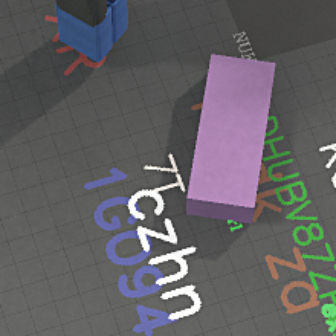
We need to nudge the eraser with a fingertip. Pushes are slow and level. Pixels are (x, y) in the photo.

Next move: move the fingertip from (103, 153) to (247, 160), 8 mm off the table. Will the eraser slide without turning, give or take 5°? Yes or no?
No
